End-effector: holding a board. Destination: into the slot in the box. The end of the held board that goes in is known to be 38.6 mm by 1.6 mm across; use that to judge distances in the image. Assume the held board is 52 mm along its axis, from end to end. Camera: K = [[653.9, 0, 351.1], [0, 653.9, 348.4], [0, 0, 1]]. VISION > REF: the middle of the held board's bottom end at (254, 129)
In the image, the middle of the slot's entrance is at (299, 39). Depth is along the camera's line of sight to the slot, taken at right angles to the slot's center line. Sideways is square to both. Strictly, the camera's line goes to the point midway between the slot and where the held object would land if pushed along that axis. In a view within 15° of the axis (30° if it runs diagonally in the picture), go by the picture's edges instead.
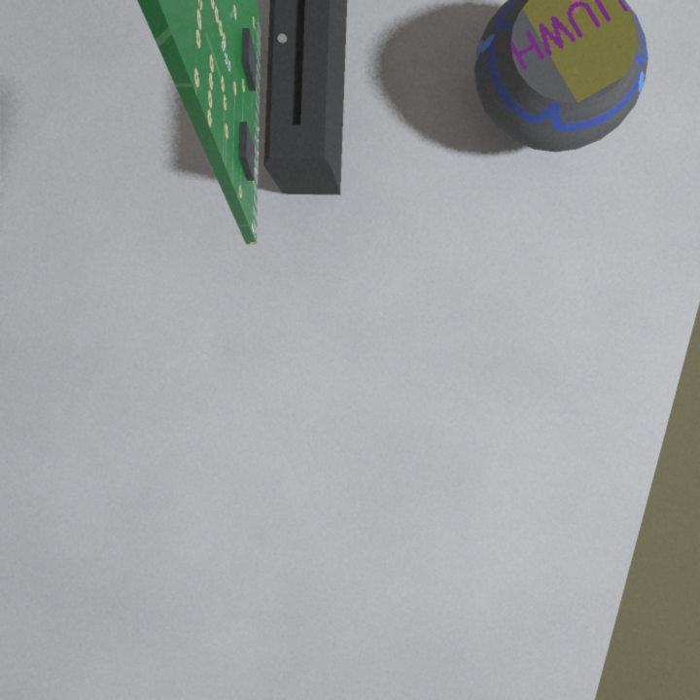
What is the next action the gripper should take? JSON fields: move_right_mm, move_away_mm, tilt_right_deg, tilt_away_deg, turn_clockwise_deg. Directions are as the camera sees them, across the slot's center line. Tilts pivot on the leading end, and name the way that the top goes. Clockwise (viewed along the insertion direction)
{"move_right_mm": 14.1, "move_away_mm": 33.2, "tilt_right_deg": -7, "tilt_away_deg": -9, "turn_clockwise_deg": 3}

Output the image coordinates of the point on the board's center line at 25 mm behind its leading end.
(222, 17)

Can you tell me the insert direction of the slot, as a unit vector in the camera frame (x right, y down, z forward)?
[0.07, 0.01, 1.00]

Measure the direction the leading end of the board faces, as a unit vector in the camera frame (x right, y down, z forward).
[0.01, 0.21, 0.98]

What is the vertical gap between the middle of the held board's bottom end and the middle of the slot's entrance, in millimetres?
44.3 mm

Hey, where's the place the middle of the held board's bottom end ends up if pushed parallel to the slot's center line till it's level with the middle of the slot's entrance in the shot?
(296, 198)

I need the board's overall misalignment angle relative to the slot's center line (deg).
12 deg

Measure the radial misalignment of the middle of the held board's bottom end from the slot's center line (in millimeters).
36.1 mm
